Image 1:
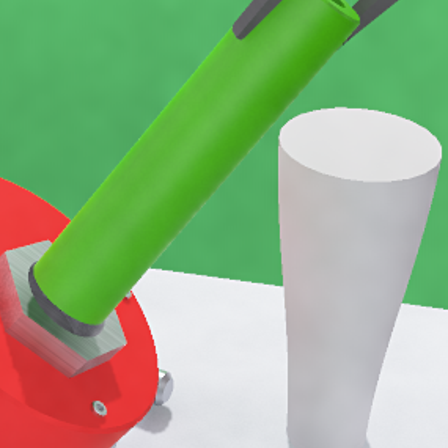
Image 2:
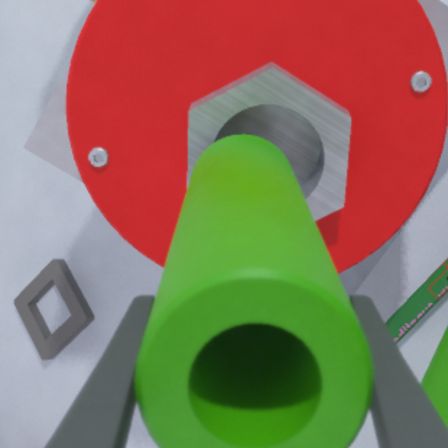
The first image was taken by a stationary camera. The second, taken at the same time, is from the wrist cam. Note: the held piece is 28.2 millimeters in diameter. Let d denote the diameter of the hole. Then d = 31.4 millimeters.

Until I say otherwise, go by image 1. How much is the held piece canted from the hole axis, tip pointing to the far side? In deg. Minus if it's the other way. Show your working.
If it were straight, the held piece would be seen about 59° from end-on
It's seen about 66° from end-on
Its tail end leans 66 - 59 = 7° to the far side, so its tip points to the near side
=> -7
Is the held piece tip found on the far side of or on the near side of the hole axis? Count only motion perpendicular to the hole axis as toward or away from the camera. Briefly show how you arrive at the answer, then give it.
Image 1: tip at (69, 292), hole at (66, 298)
Image 2: tip at (242, 186), hole at (267, 160)
Let g be the gap along the axis, d the offset away from image 1's camera, and s the offset downward in image 1
s ≈ -0.6 mm
In image 1 it looks 1.9 mm out along the axis: 0.86 g + 0.51 d = 1.9
In image 2 it looks -7.2 mm across the axis (right is positive): 0.79 d + 0.61 s = -7.2
Solving: g = 7.3 mm, d = -8.7 mm
=> Near side
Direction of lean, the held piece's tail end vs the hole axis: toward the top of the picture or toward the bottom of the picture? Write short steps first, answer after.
Tip at (69, 292)
50 mm back along its center line: (166, 177)
If it were straight, that would be at (172, 191)
The difference has a component of 14.0 px toward the top of the picture
At about 3.29 px/mm, that's 14.0 / 3.29 = 4.3 mm
Its tail end leans asin(4.3 / 50) = 5° that way, so its tip points toward the bottom of the picture
=> Up
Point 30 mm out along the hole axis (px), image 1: (125, 240)
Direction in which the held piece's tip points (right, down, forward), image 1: [-0.62, 0.73, 0.27]
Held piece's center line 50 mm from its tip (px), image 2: (245, 231)
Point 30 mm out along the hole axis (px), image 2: (270, 195)
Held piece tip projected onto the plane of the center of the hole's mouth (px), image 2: (242, 178)
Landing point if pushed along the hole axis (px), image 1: (55, 306)
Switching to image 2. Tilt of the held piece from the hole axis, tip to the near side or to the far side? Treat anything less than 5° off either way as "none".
Far side
